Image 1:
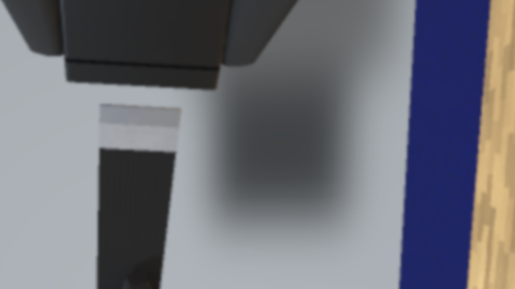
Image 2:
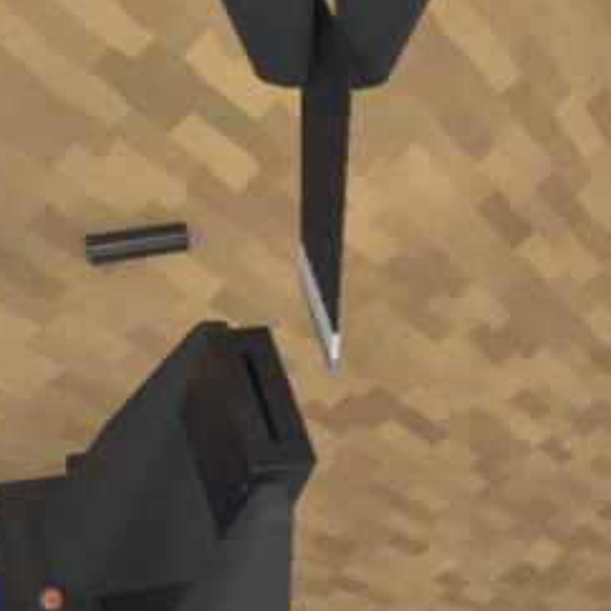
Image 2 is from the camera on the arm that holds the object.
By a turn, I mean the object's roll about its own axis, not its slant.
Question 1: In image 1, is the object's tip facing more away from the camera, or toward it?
Toward
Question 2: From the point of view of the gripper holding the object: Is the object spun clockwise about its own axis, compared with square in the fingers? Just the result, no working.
No
